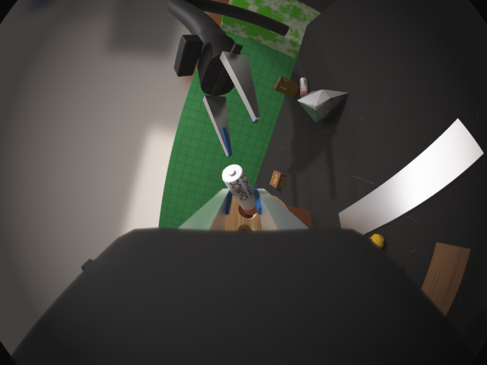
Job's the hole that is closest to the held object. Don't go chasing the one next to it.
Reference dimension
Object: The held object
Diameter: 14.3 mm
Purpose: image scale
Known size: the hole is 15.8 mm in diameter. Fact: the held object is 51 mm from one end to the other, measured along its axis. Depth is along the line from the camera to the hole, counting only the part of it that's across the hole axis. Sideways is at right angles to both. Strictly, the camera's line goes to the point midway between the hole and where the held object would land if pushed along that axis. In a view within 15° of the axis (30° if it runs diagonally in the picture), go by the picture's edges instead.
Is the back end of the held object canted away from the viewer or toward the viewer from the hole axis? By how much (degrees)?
26° toward
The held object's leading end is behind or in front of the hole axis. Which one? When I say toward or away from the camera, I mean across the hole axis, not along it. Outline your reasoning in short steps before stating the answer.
Tip at (252, 207), hole at (247, 210)
Gap along the axis ≈ 10.9 mm
Pushed straight in, it lands at (247, 213)
Its miss has a component of 2.7 px toward the viewer
Scale that way ≈ 0.89 px/mm
Offset = 2.7 / 0.89 = 3.0 mm
Answer: In front
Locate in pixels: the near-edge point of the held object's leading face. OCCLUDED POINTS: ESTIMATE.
(248, 214)
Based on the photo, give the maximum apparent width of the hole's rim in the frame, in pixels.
17
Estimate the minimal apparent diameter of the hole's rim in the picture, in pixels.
14
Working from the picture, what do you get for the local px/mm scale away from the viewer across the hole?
0.9
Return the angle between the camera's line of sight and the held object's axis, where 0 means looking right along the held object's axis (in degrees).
30
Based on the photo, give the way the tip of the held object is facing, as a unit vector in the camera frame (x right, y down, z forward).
[0.30, 0.55, 0.78]
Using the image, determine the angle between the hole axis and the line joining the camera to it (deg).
37
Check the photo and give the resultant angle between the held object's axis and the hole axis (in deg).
38
